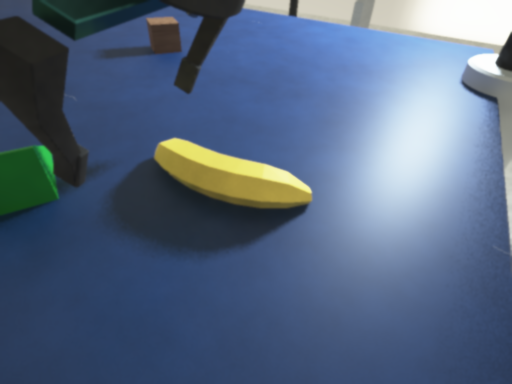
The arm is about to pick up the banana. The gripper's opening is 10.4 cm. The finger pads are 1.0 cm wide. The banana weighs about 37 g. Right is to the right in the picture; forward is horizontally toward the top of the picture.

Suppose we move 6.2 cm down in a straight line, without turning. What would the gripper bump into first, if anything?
The table
